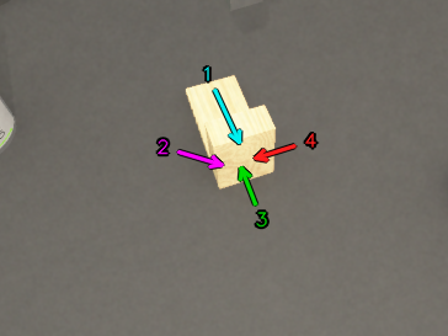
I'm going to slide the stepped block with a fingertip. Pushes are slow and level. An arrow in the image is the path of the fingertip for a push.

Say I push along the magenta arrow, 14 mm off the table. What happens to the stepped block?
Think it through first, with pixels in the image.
The push goes from (178, 152) to (221, 164).
In the image, it goes mostly right.
The center of mass is at (234, 136). Projected to the push's height, it's at (234, 141).
The push's line passes below the center of mass.
Pushing right, below the center of mass, turns it counterclockwise.
Answer: It slides, and turns counterclockwise by about 35° (seen from above).
